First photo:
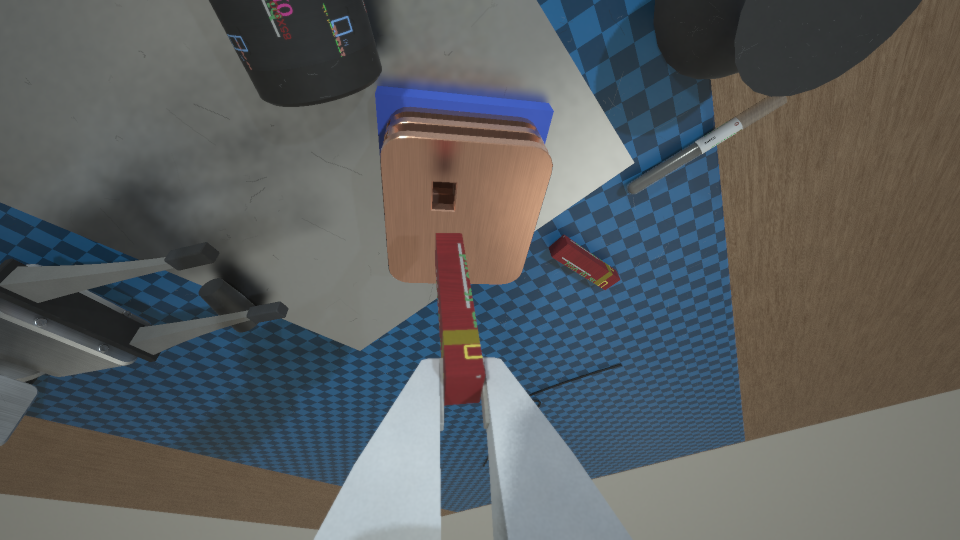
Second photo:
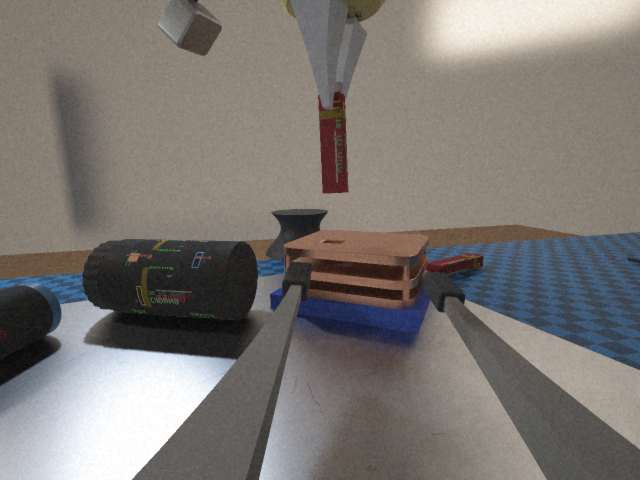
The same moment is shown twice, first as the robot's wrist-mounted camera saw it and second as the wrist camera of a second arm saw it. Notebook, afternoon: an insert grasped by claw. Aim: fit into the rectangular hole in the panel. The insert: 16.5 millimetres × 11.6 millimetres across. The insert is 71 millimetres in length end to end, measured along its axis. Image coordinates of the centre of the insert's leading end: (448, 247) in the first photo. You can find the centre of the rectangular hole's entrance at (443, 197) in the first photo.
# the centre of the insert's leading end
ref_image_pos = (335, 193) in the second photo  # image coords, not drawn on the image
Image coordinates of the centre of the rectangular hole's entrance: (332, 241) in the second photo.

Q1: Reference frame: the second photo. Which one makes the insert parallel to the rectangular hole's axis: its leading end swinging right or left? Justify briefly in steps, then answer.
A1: Leading end at (335, 193)
50 mm back along its center line: (332, 124)
If it were straight, that would be at (335, 124)
The difference has a component of 2.4 px left
At about 1.36 px/mm, that's 2.4 / 1.36 = 1.8 mm
Its back end leans asin(1.8 / 50) = 2° that way, so its leading end points right
Answer: Left
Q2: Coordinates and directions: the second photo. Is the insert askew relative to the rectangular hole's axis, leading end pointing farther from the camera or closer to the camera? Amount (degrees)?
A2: 3 degrees closer
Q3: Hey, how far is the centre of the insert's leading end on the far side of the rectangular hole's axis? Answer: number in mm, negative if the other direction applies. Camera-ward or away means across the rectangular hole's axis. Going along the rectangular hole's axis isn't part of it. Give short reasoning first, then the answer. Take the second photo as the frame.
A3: The second photo: leading end at (335, 193), rectangular hole at (332, 241)
The first photo: leading end at (448, 247), rectangular hole at (443, 197)
Let g be the gap along the axis, d the offset away from the second photo's camera, and s the offset to the right in the second photo
s ≈ 2.6 mm
In the second photo it looks 36.8 mm out along the axis: 0.98 g + 0.19 d = 36.8
In the first photo it looks 1.0 mm across the axis (right is positive): 0.96 d + 0.29 s = 1.0
Solving: g = 37.5 mm, d = 0.3 mm
Answer: 0.3
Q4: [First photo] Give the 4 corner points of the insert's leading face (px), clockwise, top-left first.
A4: (435, 233), (462, 233), (459, 261), (434, 261)
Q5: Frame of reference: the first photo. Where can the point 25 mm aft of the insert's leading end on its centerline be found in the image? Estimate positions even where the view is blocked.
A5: (452, 286)
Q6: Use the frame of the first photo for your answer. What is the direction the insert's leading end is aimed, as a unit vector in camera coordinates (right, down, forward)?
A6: [-0.14, -0.67, 0.73]
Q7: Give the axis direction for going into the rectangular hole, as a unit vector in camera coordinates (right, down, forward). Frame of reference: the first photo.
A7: [-0.09, -0.71, 0.70]
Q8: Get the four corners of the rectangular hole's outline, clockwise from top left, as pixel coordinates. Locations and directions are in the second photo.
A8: (319, 242), (325, 239), (345, 240), (340, 243)
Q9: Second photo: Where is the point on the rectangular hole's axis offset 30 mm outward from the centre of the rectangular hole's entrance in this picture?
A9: (332, 202)
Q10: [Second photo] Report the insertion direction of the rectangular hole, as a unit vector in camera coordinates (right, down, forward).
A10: [0.02, 0.98, 0.19]
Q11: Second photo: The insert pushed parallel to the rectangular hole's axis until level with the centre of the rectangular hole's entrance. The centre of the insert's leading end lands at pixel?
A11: (336, 241)
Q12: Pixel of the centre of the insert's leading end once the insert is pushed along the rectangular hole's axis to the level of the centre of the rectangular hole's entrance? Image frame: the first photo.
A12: (445, 201)
